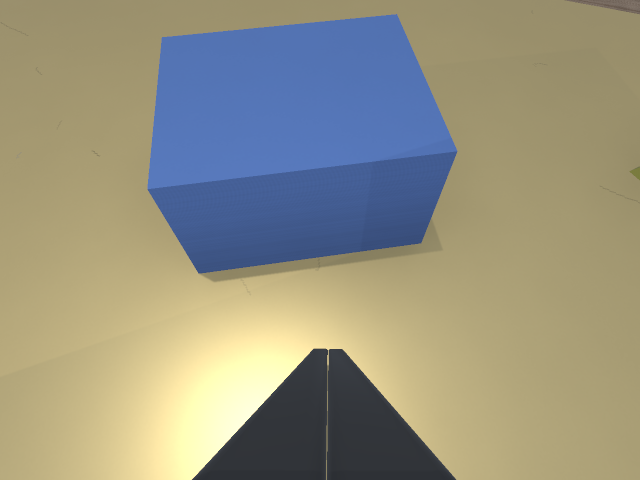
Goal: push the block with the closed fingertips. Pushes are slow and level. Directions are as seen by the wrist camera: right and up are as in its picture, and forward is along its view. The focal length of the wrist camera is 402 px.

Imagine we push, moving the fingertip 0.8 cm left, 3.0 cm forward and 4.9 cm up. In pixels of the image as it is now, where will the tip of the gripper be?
(302, 198)

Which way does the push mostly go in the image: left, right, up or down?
up

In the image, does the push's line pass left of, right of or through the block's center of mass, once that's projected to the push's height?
Through it

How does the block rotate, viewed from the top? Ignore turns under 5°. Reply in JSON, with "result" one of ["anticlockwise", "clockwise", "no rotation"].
{"result": "no rotation"}

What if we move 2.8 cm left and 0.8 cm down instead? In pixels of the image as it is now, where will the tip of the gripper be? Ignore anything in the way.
(229, 386)

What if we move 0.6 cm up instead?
(328, 339)

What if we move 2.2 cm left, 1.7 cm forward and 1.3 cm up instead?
(258, 305)
